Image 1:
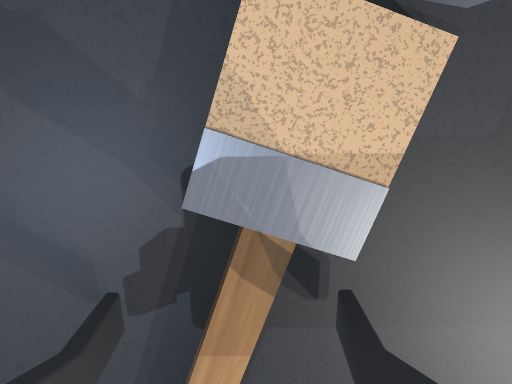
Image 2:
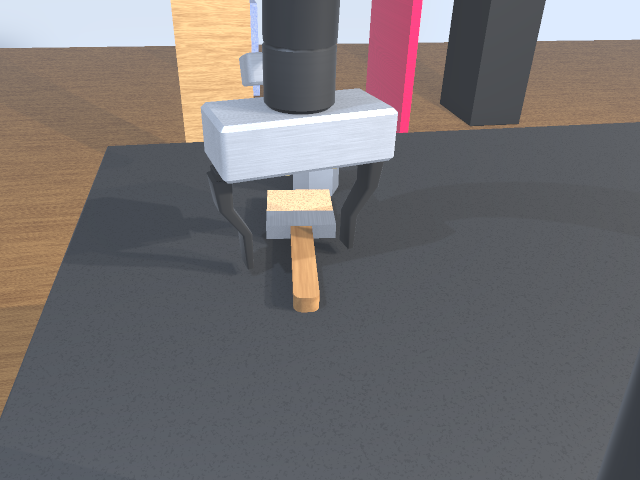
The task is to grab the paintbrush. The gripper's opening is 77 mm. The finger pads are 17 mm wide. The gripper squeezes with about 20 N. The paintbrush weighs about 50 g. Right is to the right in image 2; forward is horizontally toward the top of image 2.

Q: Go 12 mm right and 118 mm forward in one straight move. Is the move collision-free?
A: No
